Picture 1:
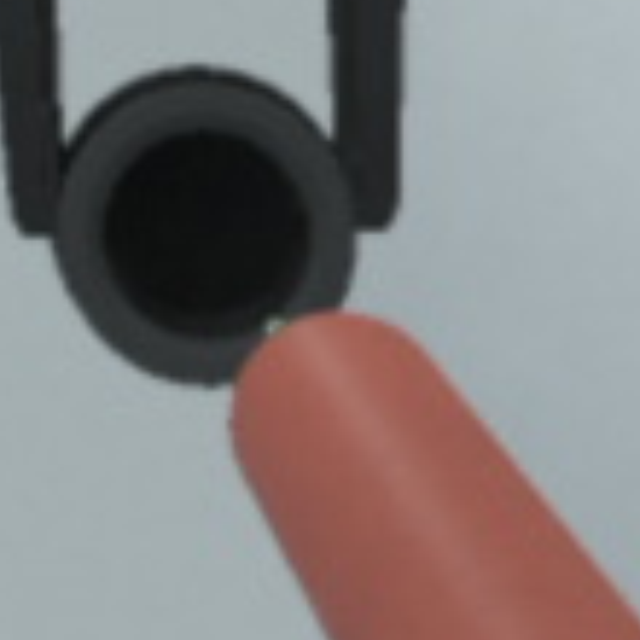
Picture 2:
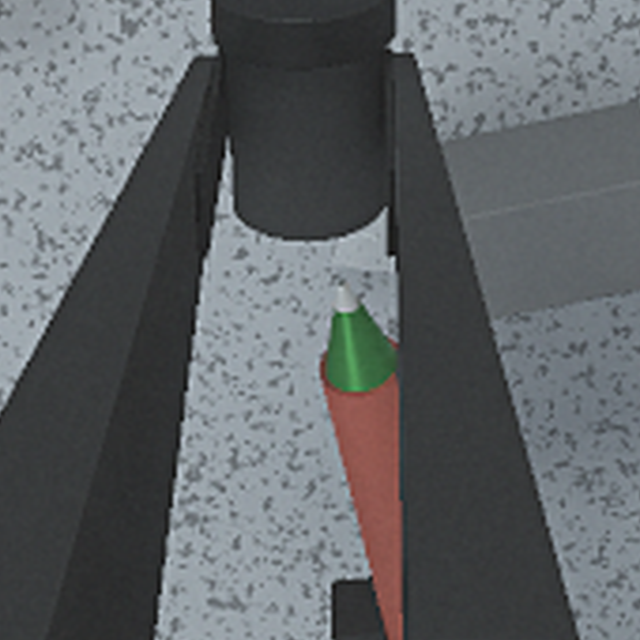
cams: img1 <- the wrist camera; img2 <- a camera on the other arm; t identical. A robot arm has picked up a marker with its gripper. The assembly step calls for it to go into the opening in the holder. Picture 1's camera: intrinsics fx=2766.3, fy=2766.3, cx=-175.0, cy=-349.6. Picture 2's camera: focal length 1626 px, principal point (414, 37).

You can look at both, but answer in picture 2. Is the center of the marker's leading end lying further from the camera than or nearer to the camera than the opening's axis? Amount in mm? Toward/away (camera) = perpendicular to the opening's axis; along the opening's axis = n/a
further, 4.6 mm

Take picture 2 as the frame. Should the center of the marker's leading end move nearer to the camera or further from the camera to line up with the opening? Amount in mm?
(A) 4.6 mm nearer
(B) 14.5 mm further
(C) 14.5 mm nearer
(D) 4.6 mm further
A

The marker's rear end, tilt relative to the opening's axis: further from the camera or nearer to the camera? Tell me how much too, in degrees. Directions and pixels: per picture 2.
further, 13°

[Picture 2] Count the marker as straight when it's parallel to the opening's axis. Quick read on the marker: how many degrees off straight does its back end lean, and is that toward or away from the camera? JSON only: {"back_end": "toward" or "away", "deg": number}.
{"back_end": "away", "deg": 13}

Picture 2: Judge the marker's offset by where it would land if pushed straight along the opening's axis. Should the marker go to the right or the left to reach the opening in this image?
The left

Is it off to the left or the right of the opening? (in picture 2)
right

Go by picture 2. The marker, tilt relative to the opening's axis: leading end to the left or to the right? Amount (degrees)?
left, 9°

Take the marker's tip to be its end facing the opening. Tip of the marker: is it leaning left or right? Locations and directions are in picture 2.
Left.
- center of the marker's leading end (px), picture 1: (278, 328)
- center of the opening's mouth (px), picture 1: (206, 235)
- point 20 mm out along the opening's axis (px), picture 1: (213, 253)
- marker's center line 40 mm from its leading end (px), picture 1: (458, 605)
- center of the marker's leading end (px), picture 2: (342, 282)
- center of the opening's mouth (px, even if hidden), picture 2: (309, 204)
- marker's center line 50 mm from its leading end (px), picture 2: (396, 514)
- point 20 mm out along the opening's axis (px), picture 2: (313, 337)
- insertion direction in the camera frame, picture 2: [0.00, -0.92, -0.40]
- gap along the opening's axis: 14.6 mm
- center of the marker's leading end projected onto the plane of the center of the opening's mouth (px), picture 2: (340, 185)
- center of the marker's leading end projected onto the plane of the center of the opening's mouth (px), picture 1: (268, 309)

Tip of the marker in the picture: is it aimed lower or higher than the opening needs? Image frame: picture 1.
higher

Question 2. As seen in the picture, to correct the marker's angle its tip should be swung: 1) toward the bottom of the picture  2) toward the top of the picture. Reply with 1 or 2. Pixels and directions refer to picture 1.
1
